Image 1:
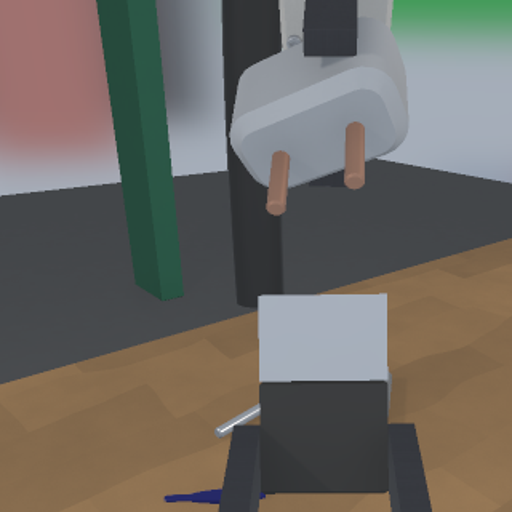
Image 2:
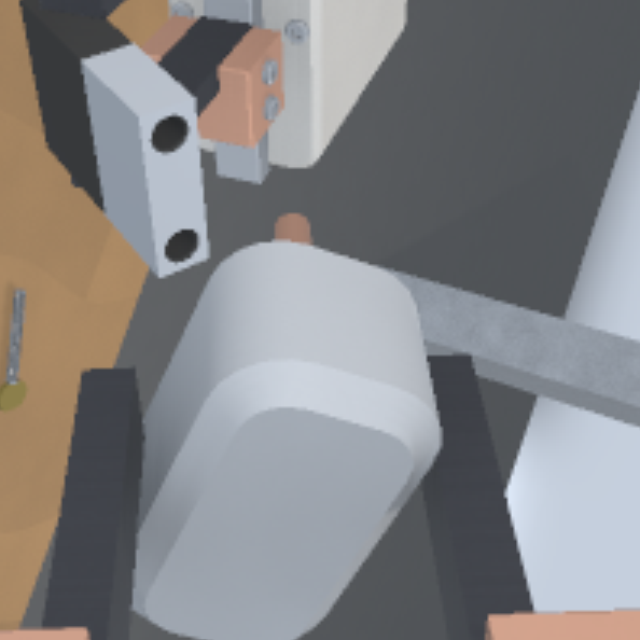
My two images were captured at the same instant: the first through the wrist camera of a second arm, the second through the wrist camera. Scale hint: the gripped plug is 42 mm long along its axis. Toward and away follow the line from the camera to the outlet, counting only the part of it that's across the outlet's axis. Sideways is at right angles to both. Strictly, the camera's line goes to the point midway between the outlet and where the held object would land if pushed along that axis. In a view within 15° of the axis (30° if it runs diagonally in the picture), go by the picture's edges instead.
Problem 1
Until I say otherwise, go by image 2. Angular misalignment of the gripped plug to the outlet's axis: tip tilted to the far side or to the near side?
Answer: Far side

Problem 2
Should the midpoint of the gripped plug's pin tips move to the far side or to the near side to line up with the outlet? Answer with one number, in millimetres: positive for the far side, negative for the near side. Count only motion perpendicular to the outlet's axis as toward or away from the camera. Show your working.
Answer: Image 2: tip at [262, 283], outlet at [176, 192]
Image 1: tip at [313, 196], outlet at [322, 297]
Let g be the gap along the axis, d the offset away from image 2's camera, and s the offset to the right in image 2
s ≈ -0.1 mm
In image 2 it looks 15.9 mm out along the axis: 0.67 g + 0.74 d = 15.9
In image 1 it looks 21.7 mm out along the axis: 0.99 g + 0.07 d + 0.11 s = 21.7
Solving: g = 21.8 mm, d = 1.7 mm
Final answer: -1.7

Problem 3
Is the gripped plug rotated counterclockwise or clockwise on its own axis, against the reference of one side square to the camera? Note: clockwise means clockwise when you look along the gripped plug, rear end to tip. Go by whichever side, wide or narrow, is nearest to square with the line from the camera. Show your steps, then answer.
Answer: Across its tip, its midline runs from [247, 278] to [278, 287]
Square to the camera, that would run from [246, 283] to [279, 282]
So it's rolled about 23° clockwise
Final answer: Clockwise

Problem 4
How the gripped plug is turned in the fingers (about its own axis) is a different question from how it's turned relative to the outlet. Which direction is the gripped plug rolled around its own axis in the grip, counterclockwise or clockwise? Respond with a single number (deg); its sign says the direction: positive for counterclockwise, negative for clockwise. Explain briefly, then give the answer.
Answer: Across its tip, its midline runs from [247, 278] to [278, 287]
Square in the fingers, that would run from [246, 283] to [279, 282]
So it's rolled about 24° clockwise
Final answer: -24

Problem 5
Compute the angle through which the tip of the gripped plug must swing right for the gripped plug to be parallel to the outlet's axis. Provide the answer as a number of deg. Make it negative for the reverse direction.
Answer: -24

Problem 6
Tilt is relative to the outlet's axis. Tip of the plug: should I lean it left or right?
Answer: Left.

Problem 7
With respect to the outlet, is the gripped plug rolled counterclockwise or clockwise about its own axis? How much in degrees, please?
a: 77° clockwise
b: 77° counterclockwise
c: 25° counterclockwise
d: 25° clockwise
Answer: d
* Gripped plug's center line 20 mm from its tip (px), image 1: [317, 135]
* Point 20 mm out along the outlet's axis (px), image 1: [321, 205]
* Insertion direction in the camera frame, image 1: [0.01, 1.00, 0.02]
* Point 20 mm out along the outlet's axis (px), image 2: [249, 268]
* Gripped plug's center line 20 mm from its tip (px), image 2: [266, 390]
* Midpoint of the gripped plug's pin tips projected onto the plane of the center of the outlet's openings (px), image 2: [182, 199]
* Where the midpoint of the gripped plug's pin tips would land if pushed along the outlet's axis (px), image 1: [315, 296]

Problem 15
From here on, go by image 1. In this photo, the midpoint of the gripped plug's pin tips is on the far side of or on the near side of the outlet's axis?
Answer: Near side

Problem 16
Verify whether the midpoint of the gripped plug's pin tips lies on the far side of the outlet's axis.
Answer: No
